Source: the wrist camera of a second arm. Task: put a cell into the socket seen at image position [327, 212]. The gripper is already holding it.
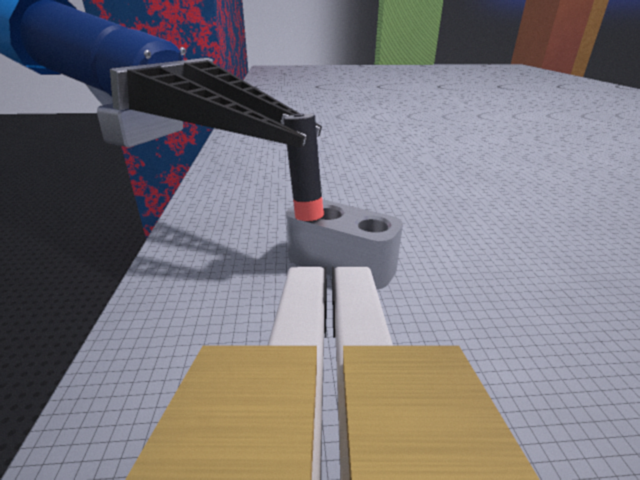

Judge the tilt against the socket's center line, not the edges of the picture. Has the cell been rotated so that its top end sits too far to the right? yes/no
no
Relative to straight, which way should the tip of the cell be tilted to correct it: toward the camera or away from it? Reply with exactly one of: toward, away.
away
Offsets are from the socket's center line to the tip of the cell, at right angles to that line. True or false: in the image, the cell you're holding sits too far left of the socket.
True
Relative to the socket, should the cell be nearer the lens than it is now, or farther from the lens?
Farther
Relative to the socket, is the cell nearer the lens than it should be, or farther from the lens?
Nearer
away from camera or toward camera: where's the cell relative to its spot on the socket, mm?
toward camera, 8.9 mm
